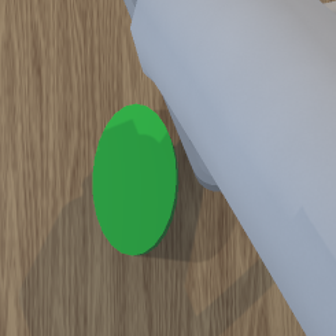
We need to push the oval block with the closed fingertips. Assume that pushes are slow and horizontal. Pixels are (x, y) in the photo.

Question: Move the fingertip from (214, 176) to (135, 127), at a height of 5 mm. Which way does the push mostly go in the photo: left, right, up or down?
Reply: left

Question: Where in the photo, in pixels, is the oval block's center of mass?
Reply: (136, 180)

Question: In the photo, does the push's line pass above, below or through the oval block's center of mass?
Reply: Above it

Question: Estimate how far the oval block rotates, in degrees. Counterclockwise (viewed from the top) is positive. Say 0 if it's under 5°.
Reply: 35
